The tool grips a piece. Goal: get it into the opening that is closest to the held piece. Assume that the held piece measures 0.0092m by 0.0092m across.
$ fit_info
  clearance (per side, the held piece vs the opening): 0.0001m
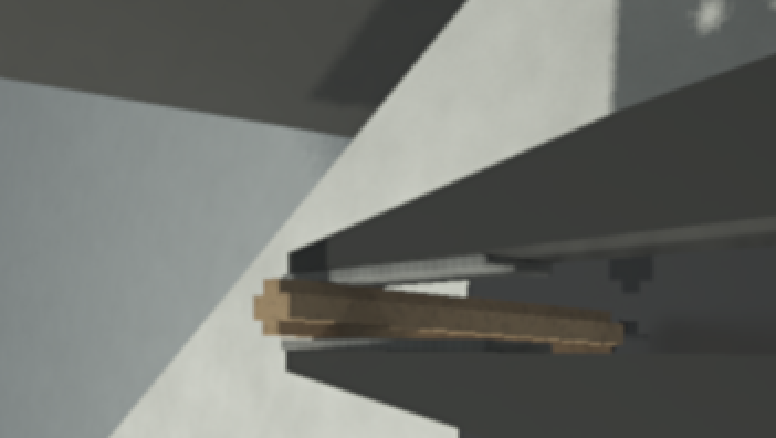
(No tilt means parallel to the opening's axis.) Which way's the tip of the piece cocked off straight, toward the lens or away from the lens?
Away
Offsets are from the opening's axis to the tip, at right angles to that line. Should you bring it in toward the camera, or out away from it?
Out away from it
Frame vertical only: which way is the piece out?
Toward the top
